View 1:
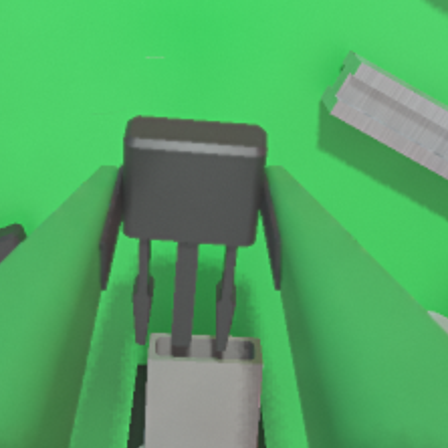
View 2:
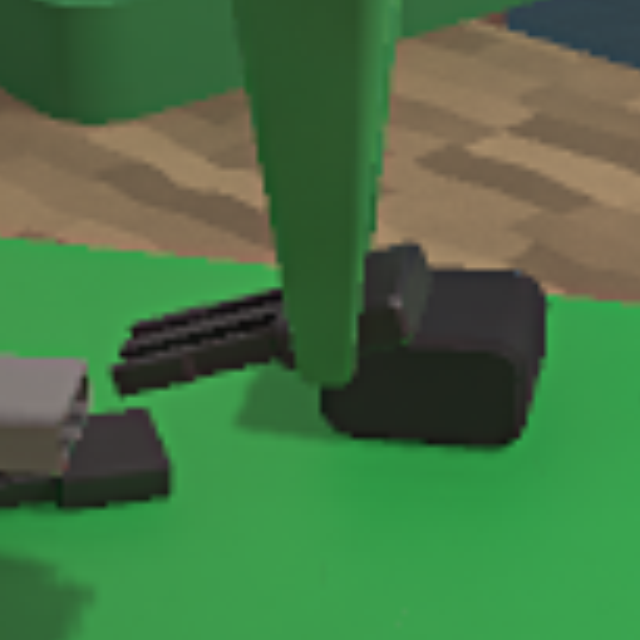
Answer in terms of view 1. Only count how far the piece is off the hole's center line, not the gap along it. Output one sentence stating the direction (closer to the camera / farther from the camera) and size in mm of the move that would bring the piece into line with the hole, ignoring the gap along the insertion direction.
Move it 8.2 mm farther from the camera.
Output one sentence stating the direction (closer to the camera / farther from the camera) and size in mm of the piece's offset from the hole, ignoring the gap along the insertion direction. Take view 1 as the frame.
The piece is 8.2 mm closer to the camera.
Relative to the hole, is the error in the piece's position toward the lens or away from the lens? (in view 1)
Toward the lens
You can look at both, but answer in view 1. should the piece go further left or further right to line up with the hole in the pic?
further right
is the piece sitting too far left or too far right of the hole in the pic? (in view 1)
too far left
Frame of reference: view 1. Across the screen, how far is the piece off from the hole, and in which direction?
4.8 mm to the left
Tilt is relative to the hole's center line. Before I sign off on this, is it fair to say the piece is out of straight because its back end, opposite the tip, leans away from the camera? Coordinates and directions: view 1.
No
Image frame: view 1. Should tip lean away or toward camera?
toward
